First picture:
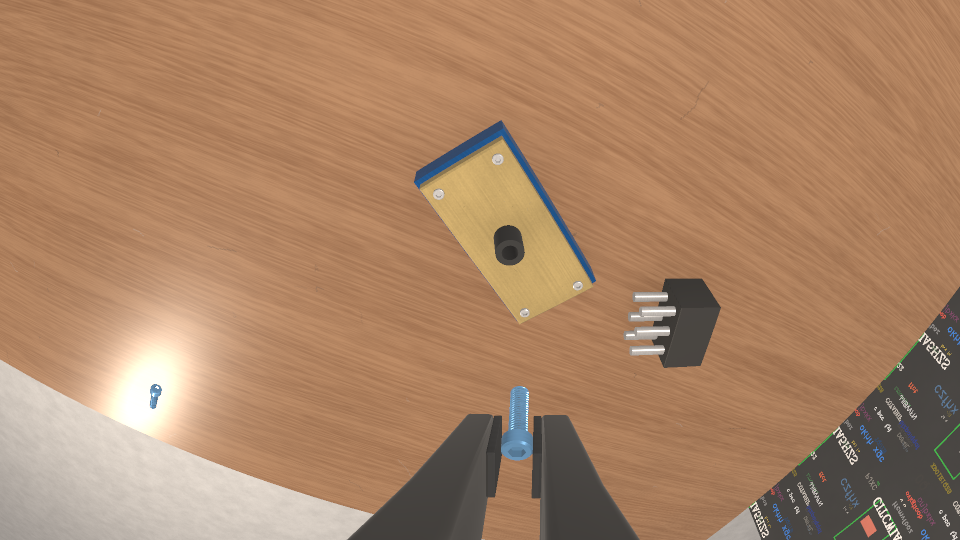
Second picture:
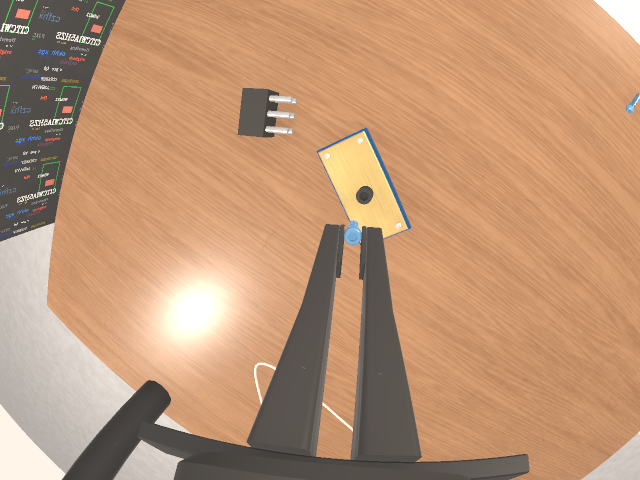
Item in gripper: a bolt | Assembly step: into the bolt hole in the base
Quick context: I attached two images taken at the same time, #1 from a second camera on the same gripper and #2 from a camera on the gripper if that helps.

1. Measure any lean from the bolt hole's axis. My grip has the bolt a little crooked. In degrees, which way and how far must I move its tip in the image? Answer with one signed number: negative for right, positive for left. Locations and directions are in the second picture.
-7°

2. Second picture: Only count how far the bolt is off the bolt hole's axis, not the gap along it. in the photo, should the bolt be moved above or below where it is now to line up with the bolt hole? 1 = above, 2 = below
1

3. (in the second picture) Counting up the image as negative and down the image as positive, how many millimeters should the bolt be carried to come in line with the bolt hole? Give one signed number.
-1.7 mm

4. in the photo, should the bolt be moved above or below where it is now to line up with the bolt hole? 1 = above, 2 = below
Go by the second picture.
1

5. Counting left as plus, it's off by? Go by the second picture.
-2.8 mm

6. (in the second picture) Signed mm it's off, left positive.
-2.8 mm
